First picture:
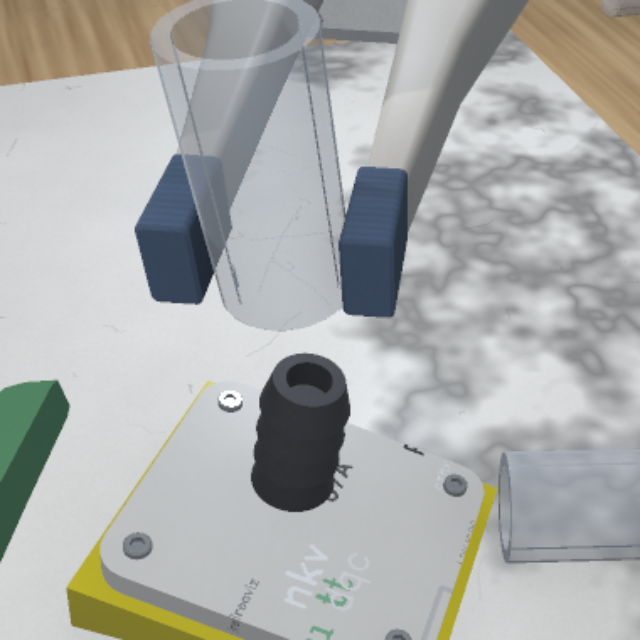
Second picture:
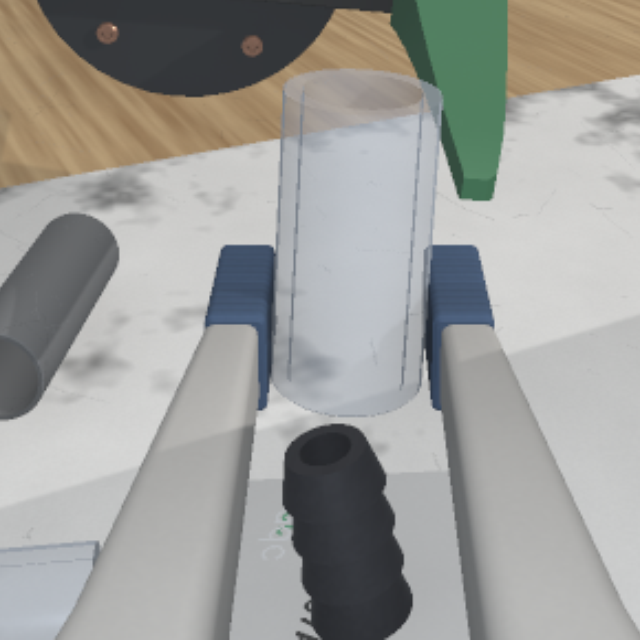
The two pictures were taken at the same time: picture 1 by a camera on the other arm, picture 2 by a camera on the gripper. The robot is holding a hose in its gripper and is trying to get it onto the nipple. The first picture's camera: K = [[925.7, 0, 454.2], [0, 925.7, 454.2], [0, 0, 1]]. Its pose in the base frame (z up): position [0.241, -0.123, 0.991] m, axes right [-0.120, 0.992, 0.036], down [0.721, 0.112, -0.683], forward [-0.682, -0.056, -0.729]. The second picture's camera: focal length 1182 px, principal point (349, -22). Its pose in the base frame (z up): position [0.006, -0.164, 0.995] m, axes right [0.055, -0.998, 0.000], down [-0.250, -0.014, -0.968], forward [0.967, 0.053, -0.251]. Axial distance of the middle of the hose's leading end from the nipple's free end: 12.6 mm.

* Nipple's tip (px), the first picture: (309, 379)
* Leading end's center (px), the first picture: (288, 287)
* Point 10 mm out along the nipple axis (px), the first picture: (317, 331)
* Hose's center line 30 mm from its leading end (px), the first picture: (247, 88)
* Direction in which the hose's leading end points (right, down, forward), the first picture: [0.02, 0.65, 0.76]
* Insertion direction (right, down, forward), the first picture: [-0.23, 0.63, 0.75]
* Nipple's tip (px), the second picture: (325, 449)
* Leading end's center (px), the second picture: (345, 375)
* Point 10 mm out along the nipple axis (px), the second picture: (309, 381)
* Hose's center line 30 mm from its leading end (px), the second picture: (359, 147)
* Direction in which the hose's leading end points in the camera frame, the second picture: [-0.06, 0.98, 0.20]
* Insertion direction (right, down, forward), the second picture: [0.20, 0.96, 0.21]
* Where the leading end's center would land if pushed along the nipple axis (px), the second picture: (365, 464)
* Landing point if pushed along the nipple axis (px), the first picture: (280, 349)
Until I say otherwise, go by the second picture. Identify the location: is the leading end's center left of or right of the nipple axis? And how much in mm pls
Right, 4.6 mm
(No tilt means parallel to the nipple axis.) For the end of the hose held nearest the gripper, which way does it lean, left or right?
right
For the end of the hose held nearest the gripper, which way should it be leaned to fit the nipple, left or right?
left
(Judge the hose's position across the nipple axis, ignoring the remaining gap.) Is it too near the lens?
Yes
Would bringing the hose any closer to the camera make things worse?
Yes
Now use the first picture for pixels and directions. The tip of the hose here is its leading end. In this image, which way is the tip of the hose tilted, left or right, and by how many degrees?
Right, 15 degrees
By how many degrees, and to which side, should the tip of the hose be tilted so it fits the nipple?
15° to the left
